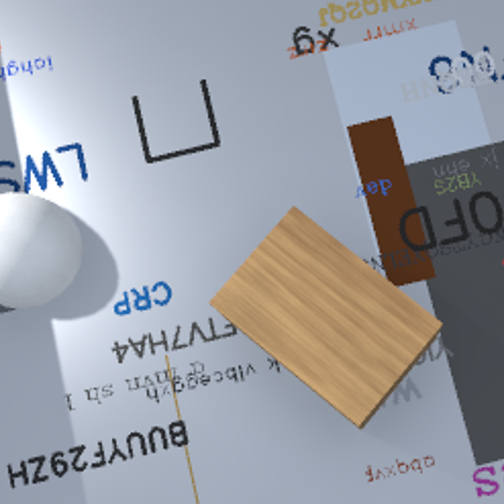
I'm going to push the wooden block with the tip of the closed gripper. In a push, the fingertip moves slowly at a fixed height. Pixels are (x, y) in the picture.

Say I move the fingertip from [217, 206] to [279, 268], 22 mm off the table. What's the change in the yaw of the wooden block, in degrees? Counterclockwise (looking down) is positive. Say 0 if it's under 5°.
0
